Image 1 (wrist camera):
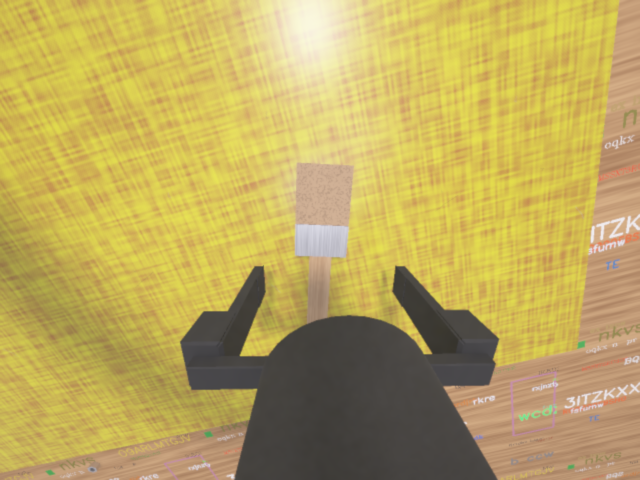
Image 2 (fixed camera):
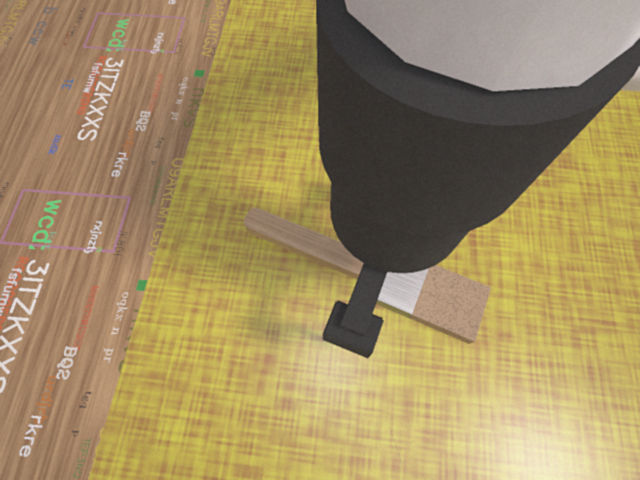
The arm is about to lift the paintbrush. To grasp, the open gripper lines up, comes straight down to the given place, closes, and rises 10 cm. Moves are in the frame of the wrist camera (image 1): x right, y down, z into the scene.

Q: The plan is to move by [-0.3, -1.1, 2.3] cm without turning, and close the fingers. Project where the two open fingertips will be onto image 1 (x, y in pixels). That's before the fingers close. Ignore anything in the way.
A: [268, 261] and [381, 261]

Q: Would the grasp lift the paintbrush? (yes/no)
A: yes

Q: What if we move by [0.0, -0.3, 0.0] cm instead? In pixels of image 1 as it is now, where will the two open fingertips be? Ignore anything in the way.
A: [264, 274] and [393, 274]
